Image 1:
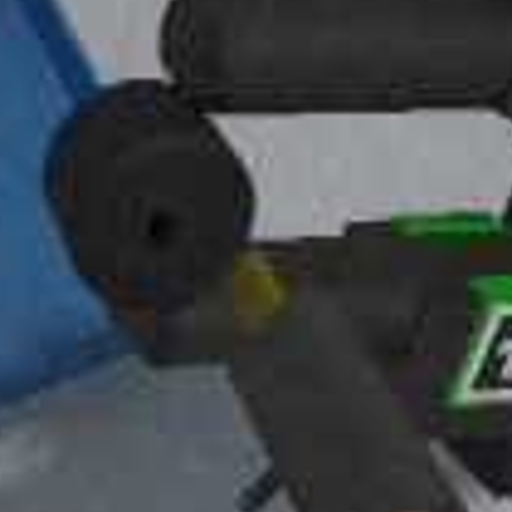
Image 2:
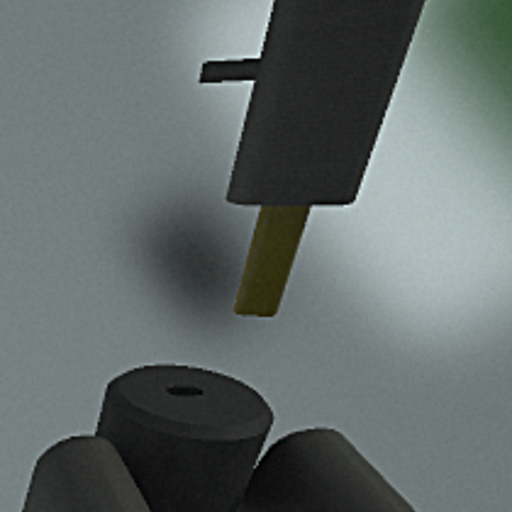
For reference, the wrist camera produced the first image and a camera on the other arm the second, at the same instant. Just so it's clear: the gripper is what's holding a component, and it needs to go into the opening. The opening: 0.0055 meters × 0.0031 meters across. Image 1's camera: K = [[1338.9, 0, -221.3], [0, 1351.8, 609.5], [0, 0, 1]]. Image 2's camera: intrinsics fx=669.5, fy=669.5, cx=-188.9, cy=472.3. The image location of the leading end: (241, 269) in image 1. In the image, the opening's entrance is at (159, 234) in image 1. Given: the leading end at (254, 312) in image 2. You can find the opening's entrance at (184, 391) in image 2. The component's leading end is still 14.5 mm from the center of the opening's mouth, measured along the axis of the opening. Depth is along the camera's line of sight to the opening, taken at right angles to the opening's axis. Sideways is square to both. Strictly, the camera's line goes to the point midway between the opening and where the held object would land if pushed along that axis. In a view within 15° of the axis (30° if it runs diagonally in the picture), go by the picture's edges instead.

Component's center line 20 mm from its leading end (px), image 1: (298, 371)
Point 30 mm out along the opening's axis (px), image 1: (227, 358)
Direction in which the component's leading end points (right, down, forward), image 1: [-0.05, -0.71, 0.71]
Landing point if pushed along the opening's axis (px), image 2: (220, 407)
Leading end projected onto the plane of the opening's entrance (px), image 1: (206, 214)
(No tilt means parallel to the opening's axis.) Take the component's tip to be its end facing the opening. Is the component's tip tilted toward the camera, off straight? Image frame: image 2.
No.
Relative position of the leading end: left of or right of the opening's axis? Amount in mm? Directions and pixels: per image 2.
Right, 5 mm
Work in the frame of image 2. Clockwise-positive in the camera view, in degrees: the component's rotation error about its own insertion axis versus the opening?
27°
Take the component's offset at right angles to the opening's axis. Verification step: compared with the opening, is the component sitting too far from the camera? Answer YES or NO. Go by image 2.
NO
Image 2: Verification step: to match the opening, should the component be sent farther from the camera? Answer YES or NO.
YES
